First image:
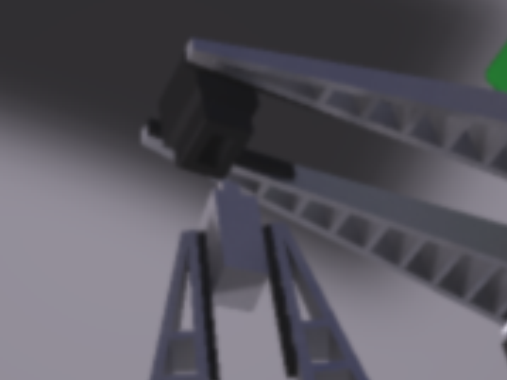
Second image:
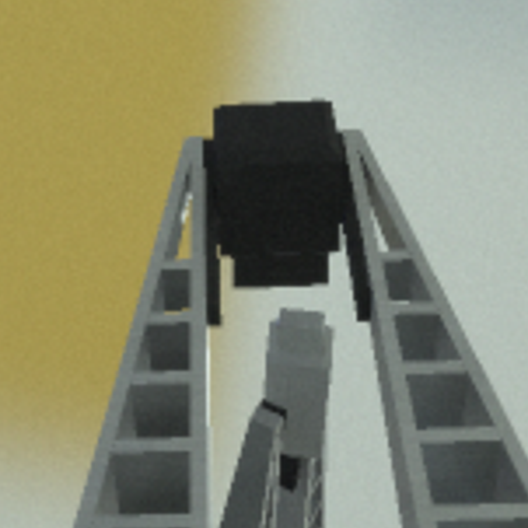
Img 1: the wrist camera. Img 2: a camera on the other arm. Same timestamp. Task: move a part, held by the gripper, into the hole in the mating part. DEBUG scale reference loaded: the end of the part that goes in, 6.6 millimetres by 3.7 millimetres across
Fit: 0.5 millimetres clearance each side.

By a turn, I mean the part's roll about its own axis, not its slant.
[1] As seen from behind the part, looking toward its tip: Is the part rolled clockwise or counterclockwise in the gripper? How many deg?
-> clockwise, 21 degrees
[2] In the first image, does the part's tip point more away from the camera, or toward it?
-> away
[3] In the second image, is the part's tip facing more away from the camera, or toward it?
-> toward
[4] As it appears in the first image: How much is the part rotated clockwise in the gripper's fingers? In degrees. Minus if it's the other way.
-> 21
